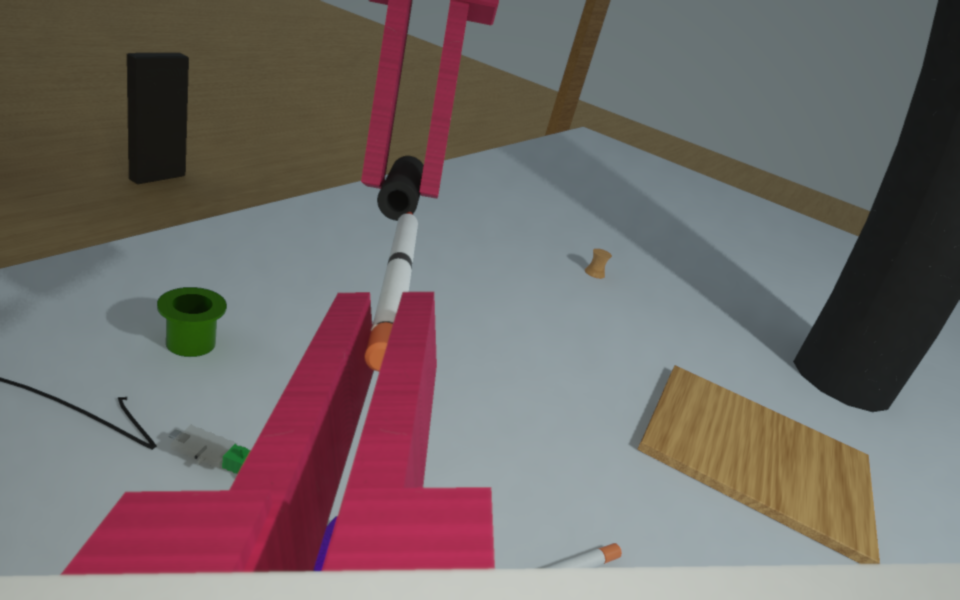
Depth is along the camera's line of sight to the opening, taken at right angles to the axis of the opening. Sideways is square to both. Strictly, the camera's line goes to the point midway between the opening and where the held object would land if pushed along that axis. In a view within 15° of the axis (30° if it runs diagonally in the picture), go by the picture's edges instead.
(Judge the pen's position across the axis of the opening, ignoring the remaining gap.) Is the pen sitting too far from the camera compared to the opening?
Yes

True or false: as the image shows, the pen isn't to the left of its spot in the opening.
True

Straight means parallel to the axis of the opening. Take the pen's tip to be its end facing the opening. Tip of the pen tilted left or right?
Left

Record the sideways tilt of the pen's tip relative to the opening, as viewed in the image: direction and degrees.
Left, 2°

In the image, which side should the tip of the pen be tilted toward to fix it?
Right

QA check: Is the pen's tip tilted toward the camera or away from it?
The tip is tilted 2° away from the camera.
